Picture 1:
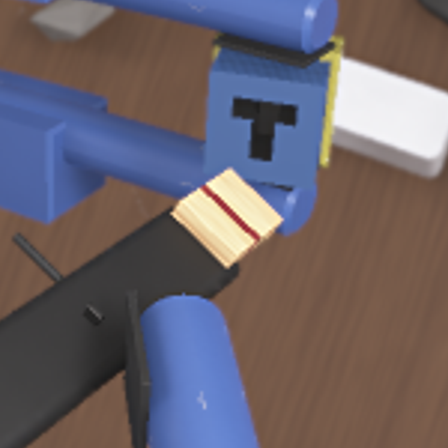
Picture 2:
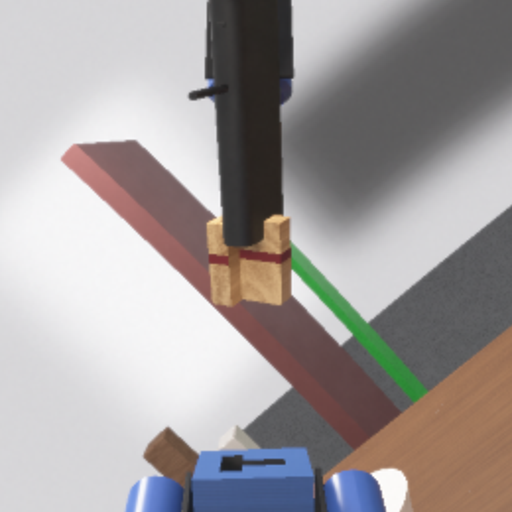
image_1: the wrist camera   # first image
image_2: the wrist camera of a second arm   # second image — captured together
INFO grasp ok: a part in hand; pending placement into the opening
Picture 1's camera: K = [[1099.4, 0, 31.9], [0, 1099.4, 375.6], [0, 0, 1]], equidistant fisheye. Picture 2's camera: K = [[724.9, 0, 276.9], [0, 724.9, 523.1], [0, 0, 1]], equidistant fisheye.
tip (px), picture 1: (240, 216)
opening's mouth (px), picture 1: (262, 131)
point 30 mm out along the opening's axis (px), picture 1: (236, 207)
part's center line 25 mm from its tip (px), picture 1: (150, 281)
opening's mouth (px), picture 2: (252, 462)
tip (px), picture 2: (257, 296)
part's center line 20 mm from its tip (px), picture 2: (252, 185)
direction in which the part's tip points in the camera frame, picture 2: [0.03, 0.76, 0.65]
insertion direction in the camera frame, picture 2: [0.02, 0.94, 0.33]
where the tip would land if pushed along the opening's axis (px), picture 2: (262, 461)
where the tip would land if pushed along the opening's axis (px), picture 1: (265, 139)
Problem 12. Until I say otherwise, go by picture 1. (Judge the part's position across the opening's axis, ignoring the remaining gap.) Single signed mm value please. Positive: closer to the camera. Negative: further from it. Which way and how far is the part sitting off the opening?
-1
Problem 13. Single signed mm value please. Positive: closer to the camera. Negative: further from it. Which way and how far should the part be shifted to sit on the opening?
1
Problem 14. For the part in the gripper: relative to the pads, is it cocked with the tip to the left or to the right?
right
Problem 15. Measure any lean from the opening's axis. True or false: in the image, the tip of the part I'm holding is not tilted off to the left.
True
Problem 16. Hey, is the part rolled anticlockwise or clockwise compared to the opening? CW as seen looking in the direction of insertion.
clockwise
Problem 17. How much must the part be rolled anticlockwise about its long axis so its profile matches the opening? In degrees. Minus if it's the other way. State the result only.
28.3
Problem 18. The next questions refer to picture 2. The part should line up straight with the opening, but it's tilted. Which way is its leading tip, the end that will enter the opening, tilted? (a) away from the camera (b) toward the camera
a
